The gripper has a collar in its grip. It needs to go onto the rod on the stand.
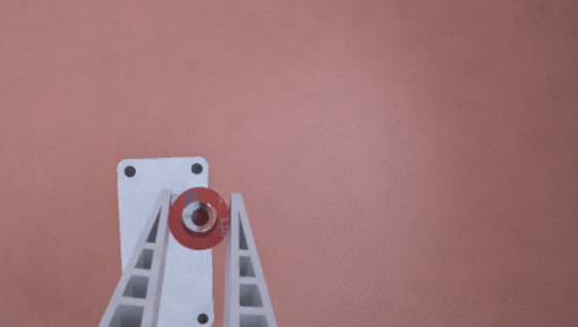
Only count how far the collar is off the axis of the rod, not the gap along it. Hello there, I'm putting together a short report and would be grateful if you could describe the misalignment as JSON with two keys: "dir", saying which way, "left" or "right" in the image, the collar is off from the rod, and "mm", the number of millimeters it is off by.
{"dir": "left", "mm": 1.3}

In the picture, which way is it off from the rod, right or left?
left

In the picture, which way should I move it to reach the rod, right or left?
right

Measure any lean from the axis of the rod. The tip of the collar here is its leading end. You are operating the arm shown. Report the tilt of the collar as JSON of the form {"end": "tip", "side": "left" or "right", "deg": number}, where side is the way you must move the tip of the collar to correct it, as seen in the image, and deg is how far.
{"end": "tip", "side": "left", "deg": 12.6}

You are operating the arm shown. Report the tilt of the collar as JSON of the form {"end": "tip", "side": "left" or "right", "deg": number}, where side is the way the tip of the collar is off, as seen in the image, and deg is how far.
{"end": "tip", "side": "right", "deg": 12.6}

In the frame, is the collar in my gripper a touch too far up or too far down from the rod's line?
up
